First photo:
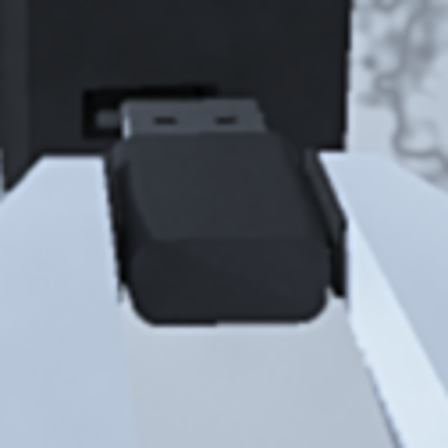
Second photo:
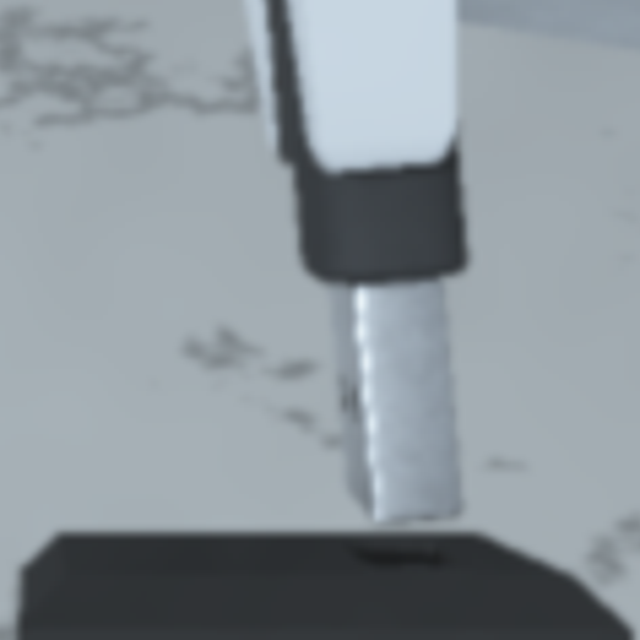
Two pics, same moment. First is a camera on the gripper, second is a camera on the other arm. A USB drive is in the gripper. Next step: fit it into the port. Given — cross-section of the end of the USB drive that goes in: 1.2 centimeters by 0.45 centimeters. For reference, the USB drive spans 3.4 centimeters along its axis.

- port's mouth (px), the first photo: [150, 111]

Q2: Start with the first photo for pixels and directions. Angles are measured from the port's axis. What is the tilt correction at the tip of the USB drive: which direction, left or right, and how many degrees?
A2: Left, 2°

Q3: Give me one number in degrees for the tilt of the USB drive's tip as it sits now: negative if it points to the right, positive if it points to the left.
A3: -2°
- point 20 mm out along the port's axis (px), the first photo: [184, 213]
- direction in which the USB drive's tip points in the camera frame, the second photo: [0.09, 0.99, 0.04]

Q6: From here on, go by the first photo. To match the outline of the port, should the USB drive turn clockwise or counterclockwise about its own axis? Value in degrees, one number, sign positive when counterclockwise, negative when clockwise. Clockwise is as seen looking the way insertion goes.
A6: 0
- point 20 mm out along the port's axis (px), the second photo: [404, 158]

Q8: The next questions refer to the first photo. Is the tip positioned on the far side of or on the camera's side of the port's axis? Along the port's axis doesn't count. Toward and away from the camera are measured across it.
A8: far side

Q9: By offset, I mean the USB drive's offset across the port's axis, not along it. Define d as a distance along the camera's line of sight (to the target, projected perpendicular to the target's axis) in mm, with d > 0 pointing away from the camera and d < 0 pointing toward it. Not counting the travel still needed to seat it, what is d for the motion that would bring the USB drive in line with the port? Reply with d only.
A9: -1.3
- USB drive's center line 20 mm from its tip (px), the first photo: [211, 207]
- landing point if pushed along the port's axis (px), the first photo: [186, 113]
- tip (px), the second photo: [402, 505]

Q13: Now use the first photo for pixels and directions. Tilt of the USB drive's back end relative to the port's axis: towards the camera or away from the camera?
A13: towards

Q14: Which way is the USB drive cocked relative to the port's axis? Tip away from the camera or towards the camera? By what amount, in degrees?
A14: 6° away
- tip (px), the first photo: [190, 123]
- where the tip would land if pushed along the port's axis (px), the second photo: [403, 550]
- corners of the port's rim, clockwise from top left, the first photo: [81, 88], [219, 82], [218, 134], [81, 141]
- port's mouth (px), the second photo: [406, 555]
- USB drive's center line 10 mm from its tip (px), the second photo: [385, 312]

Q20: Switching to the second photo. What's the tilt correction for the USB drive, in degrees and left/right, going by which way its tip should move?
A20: 5° left

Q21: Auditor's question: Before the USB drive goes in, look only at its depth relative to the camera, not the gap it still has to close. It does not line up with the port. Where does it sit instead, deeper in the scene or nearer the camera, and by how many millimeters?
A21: Deeper in the scene, 3.3 mm
